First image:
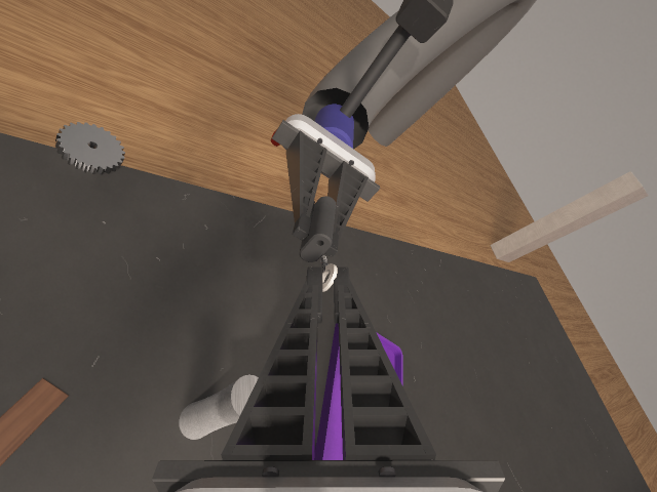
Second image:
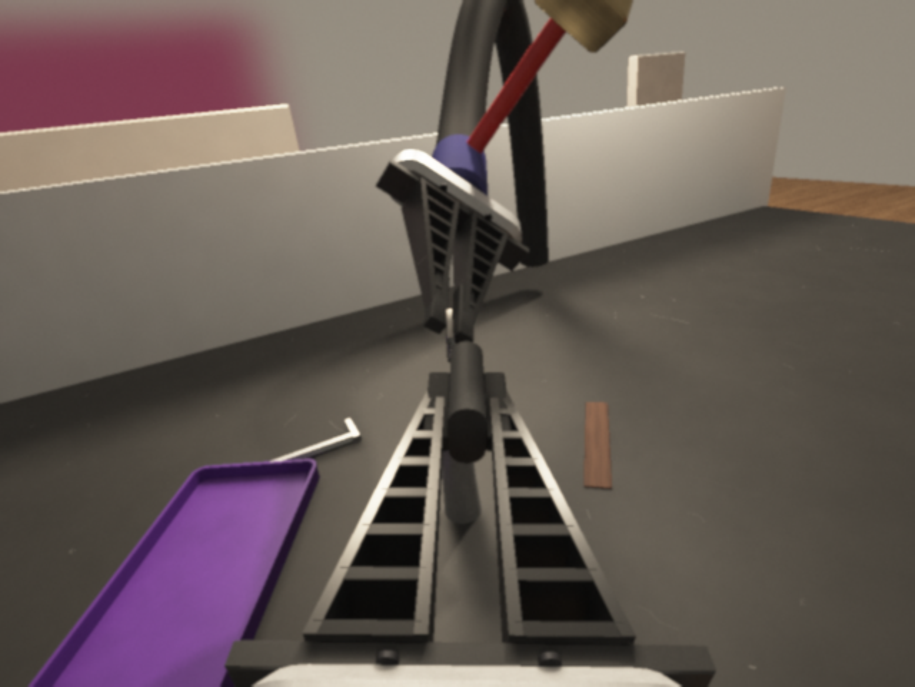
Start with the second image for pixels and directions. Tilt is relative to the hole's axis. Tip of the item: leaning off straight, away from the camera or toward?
Away

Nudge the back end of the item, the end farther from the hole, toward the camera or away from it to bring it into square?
Away from it

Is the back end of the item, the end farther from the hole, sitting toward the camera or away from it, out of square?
Toward the camera

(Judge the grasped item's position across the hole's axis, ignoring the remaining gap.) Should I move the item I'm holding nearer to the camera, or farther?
I should move it nearer.

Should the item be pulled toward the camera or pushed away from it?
pulled

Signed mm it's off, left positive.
6.9 mm

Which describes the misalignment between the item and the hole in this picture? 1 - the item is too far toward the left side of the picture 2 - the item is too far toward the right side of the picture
1

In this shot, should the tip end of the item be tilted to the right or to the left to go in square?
It should be tilted to the left.

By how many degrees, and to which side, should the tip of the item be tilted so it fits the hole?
3.7° to the left
